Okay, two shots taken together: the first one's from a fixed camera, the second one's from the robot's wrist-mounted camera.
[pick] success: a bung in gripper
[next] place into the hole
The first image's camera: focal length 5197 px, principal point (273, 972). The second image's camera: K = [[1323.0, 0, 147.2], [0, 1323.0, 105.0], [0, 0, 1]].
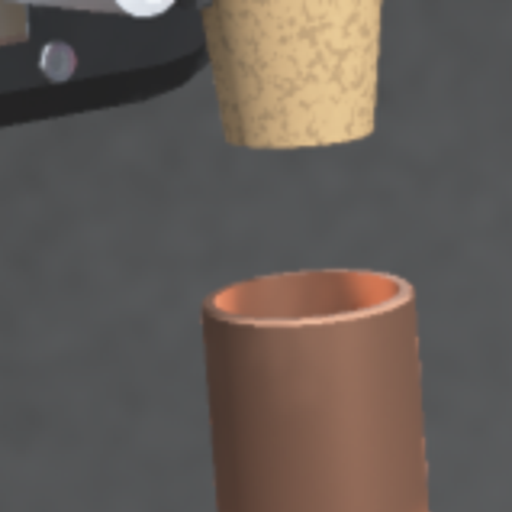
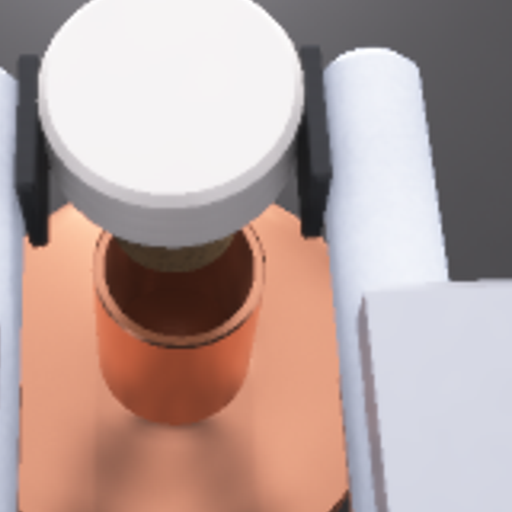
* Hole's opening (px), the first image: (307, 294)
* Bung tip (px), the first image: (299, 134)
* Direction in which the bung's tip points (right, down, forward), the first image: [0.06, 0.95, 0.31]
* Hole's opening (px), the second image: (179, 265)
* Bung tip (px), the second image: (174, 212)
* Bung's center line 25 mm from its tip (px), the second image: (170, 105)
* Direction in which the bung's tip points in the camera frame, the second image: [0.03, 0.50, 0.87]
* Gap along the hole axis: 16 mm
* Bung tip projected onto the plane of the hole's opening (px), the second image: (171, 271)
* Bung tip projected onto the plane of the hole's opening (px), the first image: (310, 291)
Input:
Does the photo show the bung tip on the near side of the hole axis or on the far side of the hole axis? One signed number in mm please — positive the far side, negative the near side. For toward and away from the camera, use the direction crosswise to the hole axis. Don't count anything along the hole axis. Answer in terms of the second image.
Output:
-1
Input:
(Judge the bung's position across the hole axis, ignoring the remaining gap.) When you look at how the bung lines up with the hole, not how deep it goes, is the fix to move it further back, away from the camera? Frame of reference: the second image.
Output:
Yes
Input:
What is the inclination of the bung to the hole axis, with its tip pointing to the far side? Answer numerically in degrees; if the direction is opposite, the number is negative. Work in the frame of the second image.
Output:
2.0
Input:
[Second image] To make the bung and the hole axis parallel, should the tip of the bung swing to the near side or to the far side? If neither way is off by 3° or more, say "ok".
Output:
ok
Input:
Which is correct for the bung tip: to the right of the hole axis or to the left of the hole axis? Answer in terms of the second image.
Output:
Left
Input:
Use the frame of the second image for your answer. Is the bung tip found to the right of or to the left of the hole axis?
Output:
Left
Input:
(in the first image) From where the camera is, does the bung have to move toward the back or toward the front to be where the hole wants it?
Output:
front
